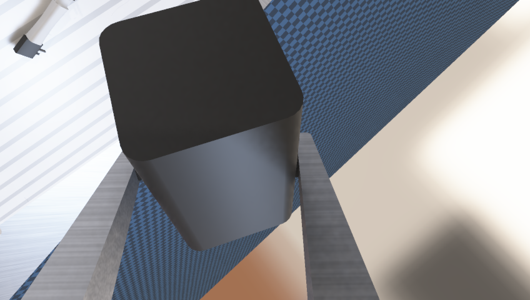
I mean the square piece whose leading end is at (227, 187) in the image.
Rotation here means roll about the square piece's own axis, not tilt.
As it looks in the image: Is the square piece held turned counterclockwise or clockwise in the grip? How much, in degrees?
18 deg counterclockwise
